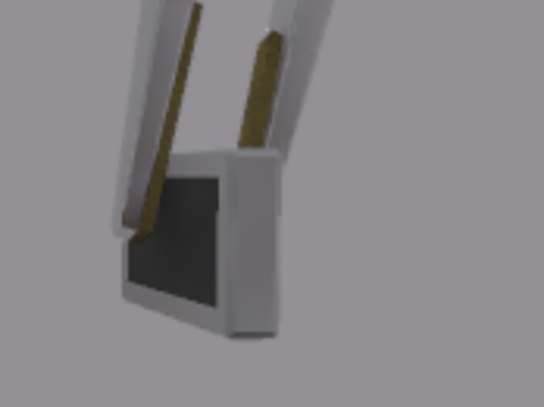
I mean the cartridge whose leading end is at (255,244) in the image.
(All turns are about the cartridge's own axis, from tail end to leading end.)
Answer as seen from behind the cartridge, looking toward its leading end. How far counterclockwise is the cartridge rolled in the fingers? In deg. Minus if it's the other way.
-17
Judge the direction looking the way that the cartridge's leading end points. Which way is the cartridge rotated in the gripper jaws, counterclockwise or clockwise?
clockwise
